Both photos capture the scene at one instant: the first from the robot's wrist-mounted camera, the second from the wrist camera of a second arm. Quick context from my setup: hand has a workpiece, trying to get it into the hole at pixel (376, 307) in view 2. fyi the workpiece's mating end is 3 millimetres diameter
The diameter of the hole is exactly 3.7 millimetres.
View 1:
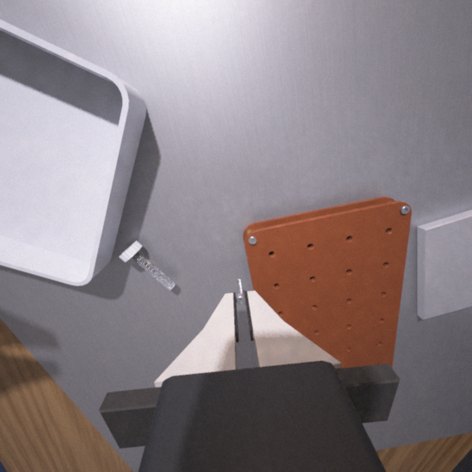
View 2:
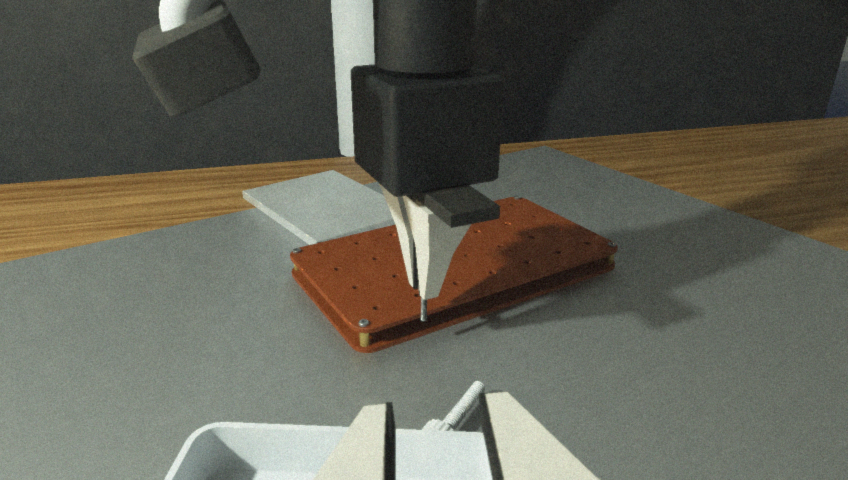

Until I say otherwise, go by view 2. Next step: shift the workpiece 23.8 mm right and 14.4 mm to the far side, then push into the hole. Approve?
Not yet. That move goes the wrong way. Shift the workpiece 23.8 mm left and 14.4 mm to the far side. Then slide it straight in.

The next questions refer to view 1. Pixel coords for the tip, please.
(239, 281)

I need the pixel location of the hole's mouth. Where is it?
(271, 254)

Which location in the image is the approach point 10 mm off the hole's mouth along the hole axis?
(275, 262)

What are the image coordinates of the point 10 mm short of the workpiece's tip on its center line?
(239, 290)

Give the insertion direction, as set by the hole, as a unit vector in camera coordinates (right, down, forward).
[-0.05, -0.38, 0.92]

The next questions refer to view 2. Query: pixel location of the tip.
(424, 319)

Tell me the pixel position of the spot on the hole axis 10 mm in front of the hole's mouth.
(376, 290)

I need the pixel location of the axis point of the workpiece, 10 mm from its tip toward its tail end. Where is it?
(424, 302)

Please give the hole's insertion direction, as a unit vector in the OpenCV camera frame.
[0.00, 0.90, 0.43]

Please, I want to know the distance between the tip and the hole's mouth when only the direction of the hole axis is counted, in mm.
1.4

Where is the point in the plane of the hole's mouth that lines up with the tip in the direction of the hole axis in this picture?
(424, 322)

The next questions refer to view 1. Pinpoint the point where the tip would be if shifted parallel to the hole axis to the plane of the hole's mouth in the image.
(238, 279)

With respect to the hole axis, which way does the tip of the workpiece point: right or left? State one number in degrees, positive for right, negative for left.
0

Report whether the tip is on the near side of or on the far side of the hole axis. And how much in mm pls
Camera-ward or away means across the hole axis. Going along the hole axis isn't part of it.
12.6 mm to the far side
